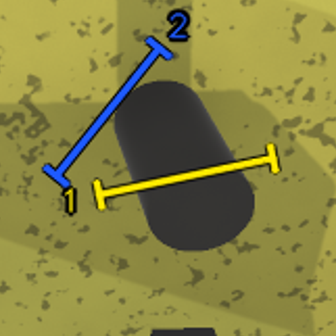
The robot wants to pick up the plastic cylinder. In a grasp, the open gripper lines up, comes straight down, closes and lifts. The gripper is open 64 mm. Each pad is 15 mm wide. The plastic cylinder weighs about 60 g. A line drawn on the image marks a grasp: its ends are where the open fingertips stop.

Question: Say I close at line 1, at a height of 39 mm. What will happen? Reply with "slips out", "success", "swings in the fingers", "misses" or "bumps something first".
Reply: success
